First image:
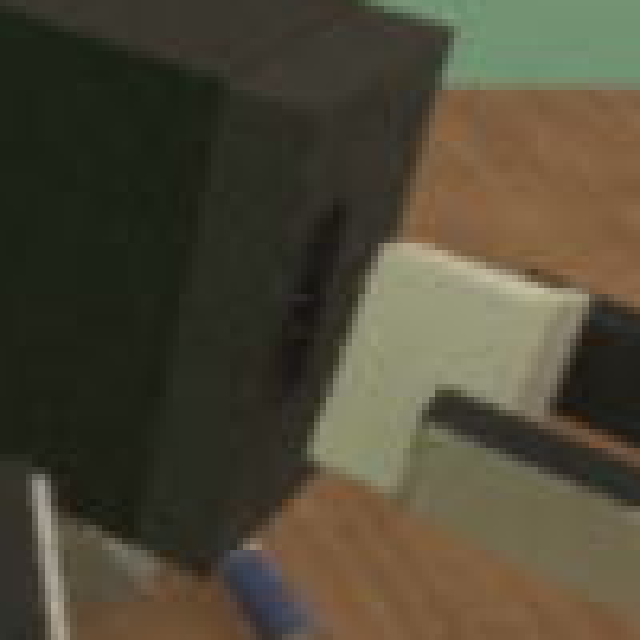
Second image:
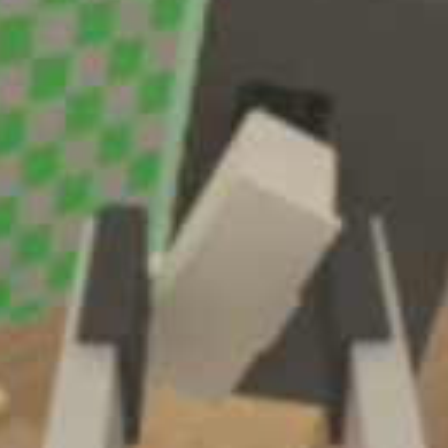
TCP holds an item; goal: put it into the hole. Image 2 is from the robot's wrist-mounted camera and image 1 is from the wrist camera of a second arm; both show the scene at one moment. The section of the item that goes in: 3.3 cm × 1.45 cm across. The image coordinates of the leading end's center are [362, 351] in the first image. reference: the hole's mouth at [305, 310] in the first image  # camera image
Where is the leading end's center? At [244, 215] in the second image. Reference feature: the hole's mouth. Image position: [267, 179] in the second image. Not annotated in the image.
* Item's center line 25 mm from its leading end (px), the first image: [525, 415]
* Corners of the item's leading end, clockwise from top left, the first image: [380, 244], [420, 242], [346, 448], [304, 459]
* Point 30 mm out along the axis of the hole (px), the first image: [497, 386]
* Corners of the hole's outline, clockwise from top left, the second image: [239, 78], [334, 95], [292, 271], [205, 257]
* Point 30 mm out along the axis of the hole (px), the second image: [267, 283]
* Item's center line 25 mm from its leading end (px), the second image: [227, 298]
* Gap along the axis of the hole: 11.1 mm
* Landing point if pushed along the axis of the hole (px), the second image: [245, 180]
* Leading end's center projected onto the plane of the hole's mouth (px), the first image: [293, 323]

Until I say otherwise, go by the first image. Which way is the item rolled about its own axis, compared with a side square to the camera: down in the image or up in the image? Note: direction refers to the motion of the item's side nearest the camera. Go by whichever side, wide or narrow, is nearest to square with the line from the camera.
Down

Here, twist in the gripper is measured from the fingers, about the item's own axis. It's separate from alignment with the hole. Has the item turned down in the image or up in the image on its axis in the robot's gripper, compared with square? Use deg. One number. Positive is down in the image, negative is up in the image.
-28

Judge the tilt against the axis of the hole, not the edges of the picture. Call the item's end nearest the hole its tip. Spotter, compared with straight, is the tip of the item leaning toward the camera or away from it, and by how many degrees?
Away from the camera, 6°

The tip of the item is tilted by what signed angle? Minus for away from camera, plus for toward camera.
-6°

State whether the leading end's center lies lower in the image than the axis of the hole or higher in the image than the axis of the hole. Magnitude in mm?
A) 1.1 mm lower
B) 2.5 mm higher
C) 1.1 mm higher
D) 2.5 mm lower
D

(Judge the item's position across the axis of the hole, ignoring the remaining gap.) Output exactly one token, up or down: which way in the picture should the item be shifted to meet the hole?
up

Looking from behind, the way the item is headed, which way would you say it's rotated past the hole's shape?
Clockwise.

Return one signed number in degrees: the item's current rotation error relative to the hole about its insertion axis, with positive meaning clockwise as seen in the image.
18

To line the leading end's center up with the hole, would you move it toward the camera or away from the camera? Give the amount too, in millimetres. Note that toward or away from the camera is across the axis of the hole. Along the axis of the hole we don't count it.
Away, 2.6 mm

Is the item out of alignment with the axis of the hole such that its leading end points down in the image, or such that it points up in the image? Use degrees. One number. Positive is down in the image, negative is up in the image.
0

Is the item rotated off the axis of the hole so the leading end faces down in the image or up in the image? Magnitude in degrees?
0 degrees
